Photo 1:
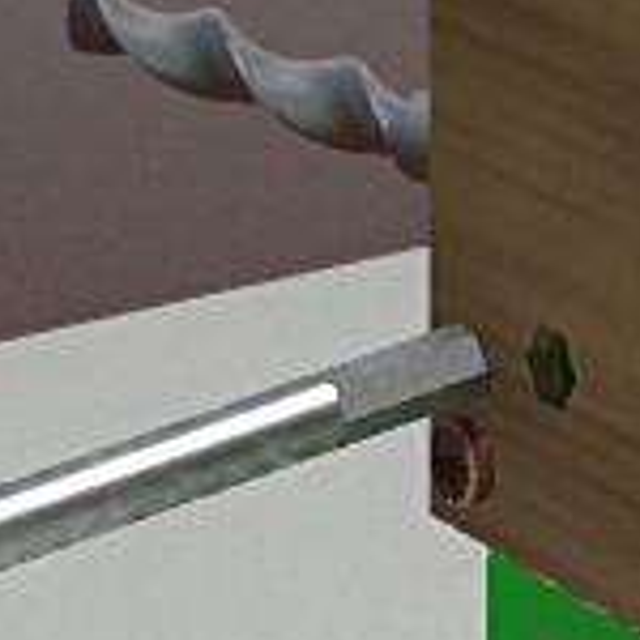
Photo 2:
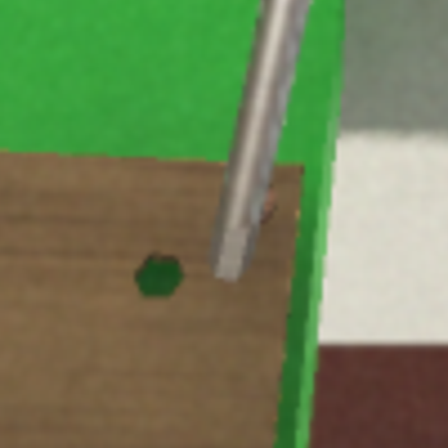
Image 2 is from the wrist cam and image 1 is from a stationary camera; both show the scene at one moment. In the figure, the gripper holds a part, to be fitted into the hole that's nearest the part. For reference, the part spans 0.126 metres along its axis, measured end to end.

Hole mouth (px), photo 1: (550, 367)
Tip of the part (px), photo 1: (476, 357)
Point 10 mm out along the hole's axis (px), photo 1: (408, 395)
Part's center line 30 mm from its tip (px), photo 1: (25, 518)
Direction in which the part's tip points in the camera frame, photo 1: [0.87, -0.33, 0.36]
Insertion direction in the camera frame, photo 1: [0.82, -0.17, 0.55]
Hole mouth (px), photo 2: (159, 276)
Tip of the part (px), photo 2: (228, 264)
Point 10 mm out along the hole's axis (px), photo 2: (153, 237)
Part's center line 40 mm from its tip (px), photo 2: (281, 19)
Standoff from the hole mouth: 0.7 mm
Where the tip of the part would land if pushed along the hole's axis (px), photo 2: (228, 266)
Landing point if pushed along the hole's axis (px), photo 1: (485, 355)

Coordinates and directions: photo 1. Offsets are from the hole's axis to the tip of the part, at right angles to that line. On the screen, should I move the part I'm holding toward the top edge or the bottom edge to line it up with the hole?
bottom

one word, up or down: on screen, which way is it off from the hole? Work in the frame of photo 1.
up

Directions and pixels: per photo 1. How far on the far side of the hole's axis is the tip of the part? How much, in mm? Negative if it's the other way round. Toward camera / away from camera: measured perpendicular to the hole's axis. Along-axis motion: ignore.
7.5

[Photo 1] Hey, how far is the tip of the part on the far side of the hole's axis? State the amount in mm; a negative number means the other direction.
7.5

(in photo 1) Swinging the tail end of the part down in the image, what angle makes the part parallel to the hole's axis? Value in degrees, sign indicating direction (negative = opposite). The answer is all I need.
-9

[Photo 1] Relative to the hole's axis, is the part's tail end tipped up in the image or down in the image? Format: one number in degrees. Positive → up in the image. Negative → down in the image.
-9

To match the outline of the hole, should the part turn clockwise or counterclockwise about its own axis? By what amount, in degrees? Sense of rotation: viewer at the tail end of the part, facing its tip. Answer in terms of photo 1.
0 degrees

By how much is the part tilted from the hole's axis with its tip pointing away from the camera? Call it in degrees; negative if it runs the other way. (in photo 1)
-12
